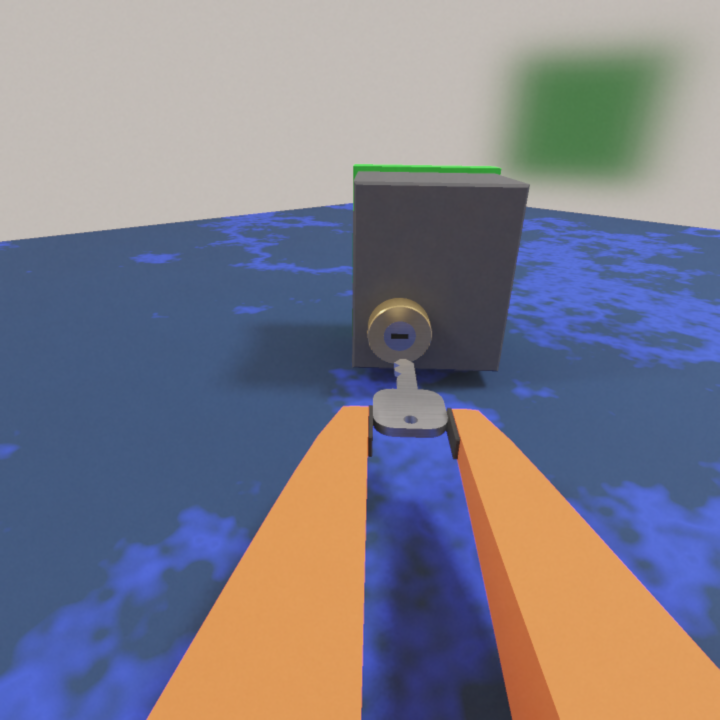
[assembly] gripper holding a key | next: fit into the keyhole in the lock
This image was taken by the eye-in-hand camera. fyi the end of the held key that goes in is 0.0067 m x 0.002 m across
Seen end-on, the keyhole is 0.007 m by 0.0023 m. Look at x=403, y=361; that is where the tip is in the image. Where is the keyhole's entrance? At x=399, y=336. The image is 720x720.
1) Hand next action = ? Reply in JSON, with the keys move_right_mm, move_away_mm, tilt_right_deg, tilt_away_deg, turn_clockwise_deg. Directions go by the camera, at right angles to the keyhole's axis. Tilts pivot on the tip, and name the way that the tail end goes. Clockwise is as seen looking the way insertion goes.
{"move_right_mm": -0.1, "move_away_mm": 0.1, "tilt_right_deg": 0, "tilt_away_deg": 0, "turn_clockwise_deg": 0}
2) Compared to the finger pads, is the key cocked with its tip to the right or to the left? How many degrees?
0°
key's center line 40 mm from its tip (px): x=410, y=427
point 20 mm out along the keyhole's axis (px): x=402, y=358
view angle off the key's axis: 27°
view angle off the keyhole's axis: 24°
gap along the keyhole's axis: 22.6 mm
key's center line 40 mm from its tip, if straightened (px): x=411, y=427
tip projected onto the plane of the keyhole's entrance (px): x=399, y=336
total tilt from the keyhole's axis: 0°
